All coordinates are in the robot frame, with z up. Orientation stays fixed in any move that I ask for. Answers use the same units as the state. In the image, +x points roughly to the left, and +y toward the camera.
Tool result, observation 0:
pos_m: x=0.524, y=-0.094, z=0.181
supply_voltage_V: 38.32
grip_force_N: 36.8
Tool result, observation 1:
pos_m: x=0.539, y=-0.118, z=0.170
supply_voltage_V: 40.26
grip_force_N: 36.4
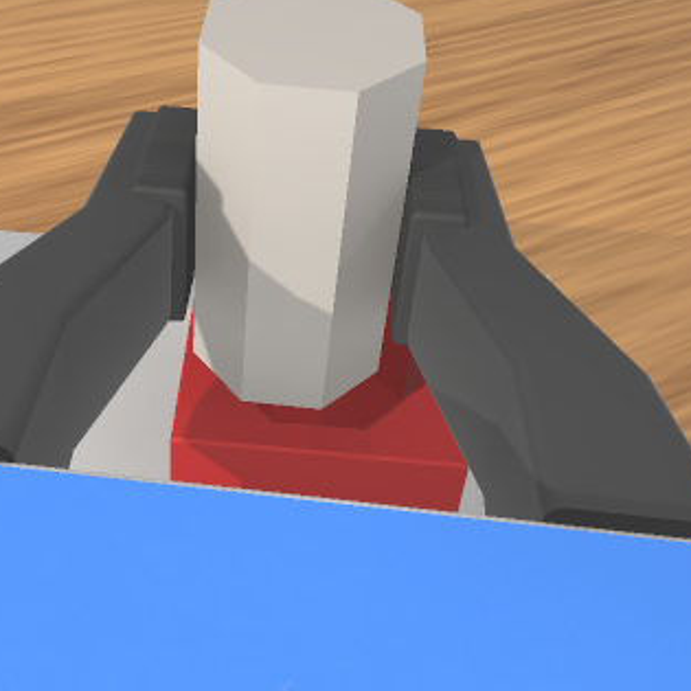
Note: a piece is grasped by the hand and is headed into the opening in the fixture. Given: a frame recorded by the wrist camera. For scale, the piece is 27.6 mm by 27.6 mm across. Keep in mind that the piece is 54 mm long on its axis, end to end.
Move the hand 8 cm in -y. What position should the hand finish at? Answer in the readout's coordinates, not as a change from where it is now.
x=0.539, y=-0.198, z=0.170
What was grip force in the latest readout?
36.4 N
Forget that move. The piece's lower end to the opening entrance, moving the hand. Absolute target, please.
x=0.534, y=-0.117, z=0.169
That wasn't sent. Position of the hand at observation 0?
x=0.524, y=-0.094, z=0.181
